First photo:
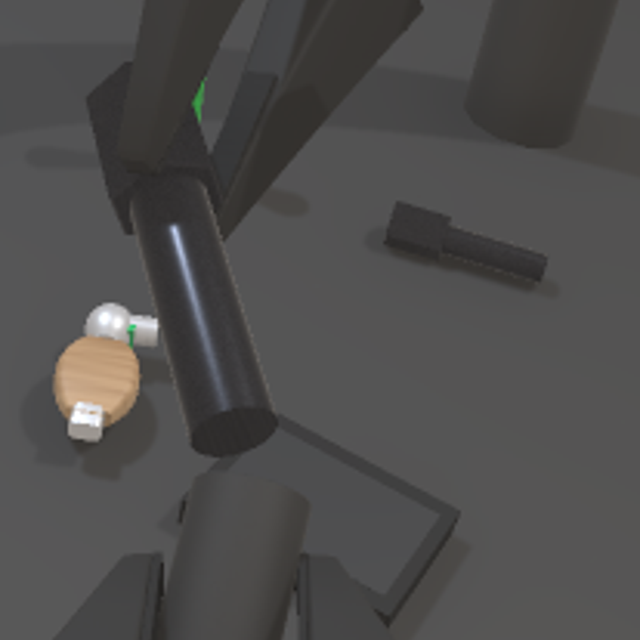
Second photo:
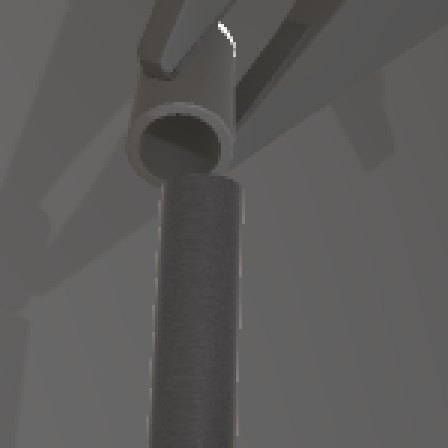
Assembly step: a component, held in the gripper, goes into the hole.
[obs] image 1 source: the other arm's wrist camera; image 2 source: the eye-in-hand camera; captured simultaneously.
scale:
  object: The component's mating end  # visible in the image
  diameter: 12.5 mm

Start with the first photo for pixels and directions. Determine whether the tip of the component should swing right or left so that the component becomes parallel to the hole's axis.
Left

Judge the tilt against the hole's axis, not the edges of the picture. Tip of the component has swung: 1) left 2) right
2

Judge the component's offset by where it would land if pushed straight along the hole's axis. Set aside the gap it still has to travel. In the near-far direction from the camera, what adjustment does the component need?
Move it farther from the camera.

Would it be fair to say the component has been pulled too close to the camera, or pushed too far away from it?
pulled

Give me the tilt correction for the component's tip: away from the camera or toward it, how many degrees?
Away from the camera, 15.1°

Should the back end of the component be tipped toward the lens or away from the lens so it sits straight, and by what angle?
Toward the lens, 15.1°
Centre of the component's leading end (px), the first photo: x=234, y=432
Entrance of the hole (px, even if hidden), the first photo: x=252, y=491
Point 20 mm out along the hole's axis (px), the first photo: x=284, y=359
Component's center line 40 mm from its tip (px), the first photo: x=172, y=216
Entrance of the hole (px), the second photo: x=179, y=149
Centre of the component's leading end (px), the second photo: x=202, y=191
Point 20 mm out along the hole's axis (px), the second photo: x=173, y=225
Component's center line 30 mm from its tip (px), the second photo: x=194, y=382
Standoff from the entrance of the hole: 7.0 mm
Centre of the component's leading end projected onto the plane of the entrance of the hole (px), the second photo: x=203, y=166
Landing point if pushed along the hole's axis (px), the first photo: x=222, y=480
